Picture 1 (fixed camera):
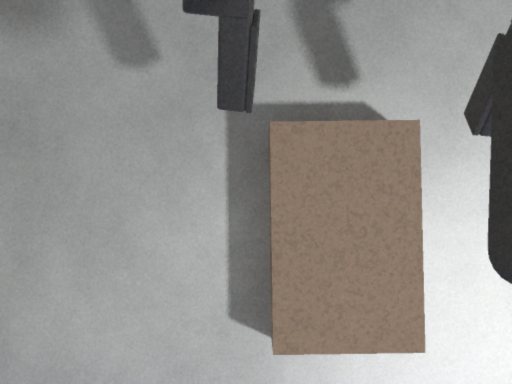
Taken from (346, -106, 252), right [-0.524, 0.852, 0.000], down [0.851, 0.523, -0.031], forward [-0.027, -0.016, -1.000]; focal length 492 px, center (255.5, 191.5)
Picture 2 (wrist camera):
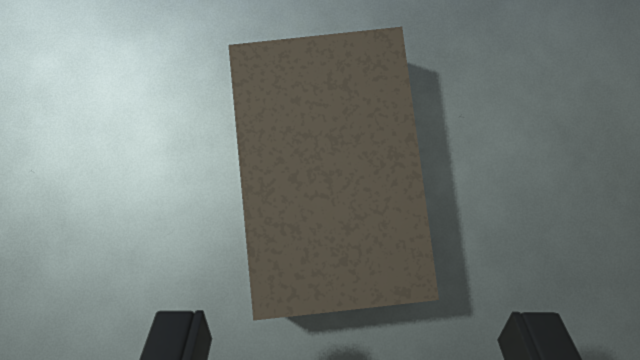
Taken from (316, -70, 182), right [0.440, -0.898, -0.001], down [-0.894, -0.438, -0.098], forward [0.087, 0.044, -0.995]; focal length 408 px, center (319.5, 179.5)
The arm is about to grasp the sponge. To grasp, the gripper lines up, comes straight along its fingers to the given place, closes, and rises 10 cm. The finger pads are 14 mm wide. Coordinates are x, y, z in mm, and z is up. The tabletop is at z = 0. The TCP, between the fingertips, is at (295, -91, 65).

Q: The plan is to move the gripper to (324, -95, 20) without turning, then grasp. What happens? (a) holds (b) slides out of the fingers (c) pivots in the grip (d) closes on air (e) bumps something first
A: e

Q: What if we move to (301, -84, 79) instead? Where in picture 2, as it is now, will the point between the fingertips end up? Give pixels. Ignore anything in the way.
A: (346, 299)

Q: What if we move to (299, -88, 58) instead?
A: (351, 299)
